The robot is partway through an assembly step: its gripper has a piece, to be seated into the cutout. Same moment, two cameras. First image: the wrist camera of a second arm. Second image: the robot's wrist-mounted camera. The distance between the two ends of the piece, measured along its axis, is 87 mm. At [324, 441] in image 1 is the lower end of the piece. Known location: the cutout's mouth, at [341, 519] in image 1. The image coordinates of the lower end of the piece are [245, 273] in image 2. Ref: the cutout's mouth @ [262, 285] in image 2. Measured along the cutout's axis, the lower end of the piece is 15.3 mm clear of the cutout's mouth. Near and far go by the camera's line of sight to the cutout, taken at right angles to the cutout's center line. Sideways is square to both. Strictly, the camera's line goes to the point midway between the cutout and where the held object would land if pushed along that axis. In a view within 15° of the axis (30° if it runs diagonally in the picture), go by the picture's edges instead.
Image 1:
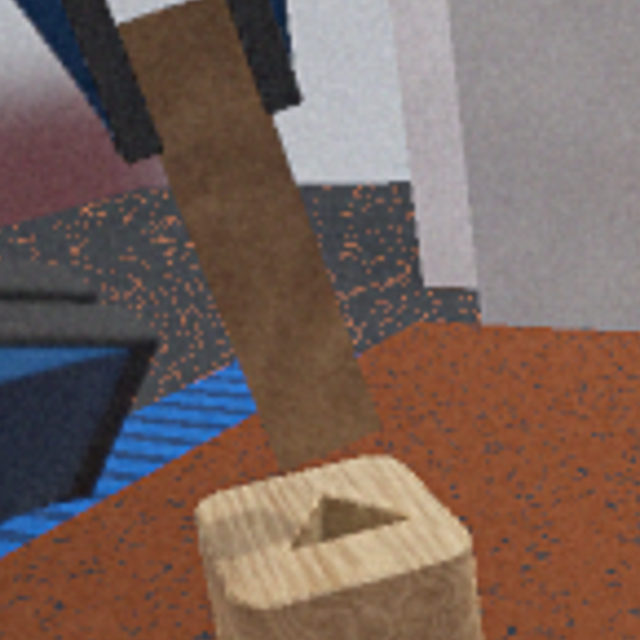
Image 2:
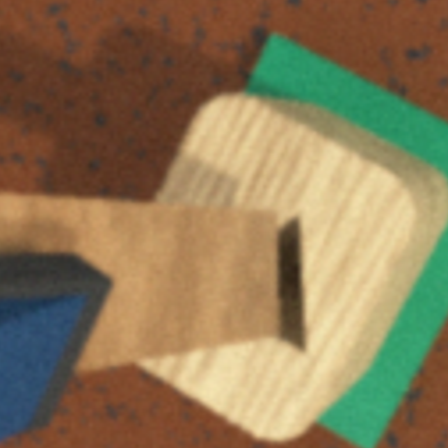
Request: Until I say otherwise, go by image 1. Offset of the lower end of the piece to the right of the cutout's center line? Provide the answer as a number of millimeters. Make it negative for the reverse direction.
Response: -0.9

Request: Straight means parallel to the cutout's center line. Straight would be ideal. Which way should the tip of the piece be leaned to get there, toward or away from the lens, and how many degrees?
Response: Toward the lens, 2°

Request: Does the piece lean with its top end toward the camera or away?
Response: toward

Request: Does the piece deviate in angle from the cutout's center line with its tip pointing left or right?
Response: Right

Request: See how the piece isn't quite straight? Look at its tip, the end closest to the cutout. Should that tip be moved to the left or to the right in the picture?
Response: Left

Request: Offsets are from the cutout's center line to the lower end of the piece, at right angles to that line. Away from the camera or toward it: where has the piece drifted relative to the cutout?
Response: Away from it

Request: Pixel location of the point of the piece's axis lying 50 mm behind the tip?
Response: [237, 206]

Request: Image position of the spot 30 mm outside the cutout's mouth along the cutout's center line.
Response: [319, 377]

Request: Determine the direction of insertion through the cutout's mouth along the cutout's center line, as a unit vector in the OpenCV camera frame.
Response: [0.11, 0.95, 0.30]

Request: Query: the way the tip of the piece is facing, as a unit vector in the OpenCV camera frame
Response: [0.28, 0.89, 0.35]

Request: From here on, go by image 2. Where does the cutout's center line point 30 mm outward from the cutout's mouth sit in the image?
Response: [203, 309]

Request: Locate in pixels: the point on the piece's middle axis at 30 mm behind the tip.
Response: [147, 279]

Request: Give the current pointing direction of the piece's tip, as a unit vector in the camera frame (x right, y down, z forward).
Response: [0.42, -0.02, 0.91]

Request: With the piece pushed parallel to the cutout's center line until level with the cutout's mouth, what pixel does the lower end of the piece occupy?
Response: [272, 263]

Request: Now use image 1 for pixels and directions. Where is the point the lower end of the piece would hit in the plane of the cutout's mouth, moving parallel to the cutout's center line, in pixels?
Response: [335, 510]
